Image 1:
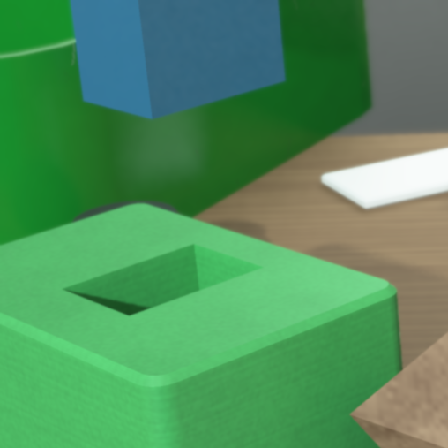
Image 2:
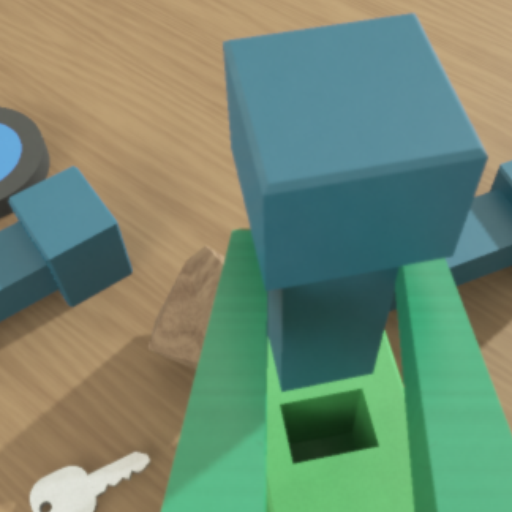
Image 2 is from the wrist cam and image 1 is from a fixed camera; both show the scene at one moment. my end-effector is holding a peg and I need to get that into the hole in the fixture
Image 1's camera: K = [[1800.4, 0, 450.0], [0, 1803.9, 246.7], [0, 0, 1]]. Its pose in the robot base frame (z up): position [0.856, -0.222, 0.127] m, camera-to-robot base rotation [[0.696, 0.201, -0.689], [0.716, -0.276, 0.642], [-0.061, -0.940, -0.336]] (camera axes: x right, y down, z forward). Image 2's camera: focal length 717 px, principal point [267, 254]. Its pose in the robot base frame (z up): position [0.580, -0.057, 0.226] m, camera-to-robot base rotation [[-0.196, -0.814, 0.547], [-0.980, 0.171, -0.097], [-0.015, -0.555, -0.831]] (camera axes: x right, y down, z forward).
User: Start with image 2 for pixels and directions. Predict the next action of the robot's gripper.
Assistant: Move the peg 4.7 mm to the right and 6.9 mm nearer to the camera. Then push it straight in.
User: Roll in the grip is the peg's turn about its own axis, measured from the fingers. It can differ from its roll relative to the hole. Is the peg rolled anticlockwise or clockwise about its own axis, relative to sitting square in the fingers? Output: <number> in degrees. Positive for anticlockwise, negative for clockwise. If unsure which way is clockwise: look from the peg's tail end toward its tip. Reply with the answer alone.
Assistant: +12
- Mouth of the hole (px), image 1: [163, 278]
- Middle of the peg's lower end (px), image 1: [185, 90]
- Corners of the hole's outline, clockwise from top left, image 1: [61, 289], [194, 243], [263, 267], [129, 316]
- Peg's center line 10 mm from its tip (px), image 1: [177, 19]
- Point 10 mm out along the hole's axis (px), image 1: [155, 213]
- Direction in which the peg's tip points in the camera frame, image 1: [0.06, 0.94, 0.34]
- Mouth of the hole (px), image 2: [328, 425]
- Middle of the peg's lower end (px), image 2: [319, 353]
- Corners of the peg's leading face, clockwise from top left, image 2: [267, 333], [355, 317], [373, 373], [281, 392]
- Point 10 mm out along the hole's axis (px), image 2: [330, 411]
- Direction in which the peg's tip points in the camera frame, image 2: [0.01, 0.56, 0.83]
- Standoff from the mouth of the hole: 28.9 mm
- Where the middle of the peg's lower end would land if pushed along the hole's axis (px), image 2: [314, 399]
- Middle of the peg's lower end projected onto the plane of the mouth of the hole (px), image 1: [207, 286]
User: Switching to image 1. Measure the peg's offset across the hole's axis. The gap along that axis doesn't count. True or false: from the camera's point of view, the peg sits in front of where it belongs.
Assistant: True
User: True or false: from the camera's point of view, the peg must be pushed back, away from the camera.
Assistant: True
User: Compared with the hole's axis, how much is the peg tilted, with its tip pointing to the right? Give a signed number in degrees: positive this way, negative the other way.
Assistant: 0
